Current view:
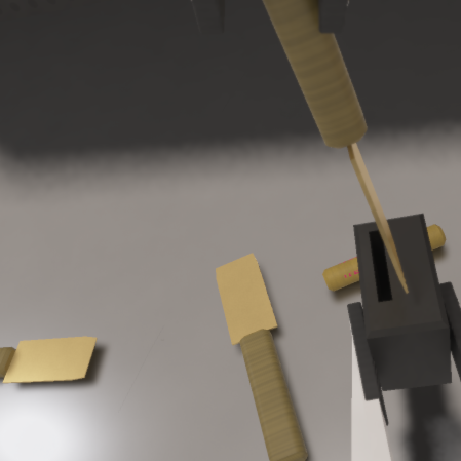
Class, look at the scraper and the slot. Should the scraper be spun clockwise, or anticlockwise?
clockwise

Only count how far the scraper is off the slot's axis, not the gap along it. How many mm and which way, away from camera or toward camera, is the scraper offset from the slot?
7.6 mm toward the camera.

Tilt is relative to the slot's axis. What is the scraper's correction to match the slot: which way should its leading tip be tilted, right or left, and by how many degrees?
Left, 8 degrees

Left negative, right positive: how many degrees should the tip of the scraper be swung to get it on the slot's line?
-8°

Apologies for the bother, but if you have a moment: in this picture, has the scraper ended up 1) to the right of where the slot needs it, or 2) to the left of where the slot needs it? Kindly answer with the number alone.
1

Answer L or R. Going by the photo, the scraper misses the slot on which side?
R

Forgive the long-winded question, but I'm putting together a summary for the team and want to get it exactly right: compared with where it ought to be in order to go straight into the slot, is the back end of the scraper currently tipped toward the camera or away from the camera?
Away

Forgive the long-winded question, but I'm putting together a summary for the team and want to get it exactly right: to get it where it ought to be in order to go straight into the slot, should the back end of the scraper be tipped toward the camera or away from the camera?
Toward
